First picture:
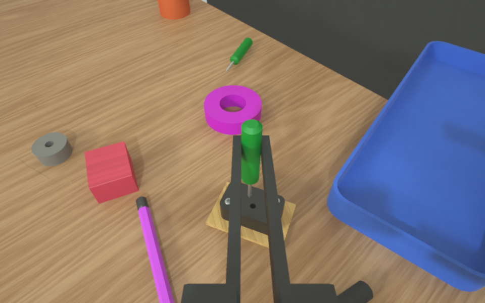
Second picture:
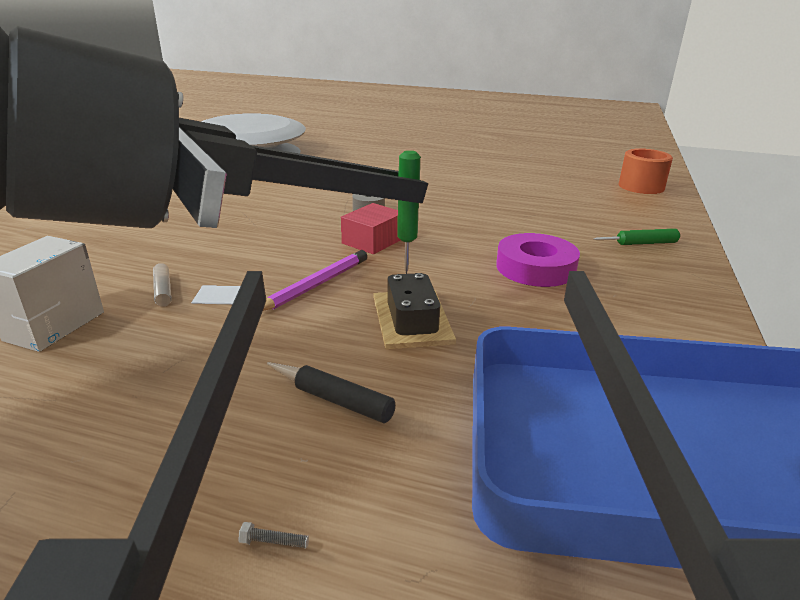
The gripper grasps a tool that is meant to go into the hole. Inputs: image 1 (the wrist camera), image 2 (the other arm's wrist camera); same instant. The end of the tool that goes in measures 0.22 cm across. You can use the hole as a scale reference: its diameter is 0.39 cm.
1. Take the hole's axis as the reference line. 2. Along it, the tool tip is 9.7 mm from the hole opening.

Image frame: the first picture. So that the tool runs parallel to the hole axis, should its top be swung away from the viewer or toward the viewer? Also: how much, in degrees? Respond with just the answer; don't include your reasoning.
0.2° toward
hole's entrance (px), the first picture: [252, 206]
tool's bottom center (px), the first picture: [249, 197]
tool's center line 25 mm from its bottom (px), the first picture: [250, 173]
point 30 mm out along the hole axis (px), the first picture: [254, 178]
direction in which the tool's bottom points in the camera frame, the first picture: [0.00, 0.66, 0.75]
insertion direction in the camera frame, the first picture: [0.00, 0.65, 0.76]
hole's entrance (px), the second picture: [408, 292]
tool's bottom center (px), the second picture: [406, 273]
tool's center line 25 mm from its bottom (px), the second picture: [407, 228]
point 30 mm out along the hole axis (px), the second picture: [409, 239]
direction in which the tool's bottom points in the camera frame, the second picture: [-0.02, 0.87, 0.50]
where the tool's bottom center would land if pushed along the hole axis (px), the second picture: [405, 290]
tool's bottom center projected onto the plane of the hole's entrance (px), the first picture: [249, 205]
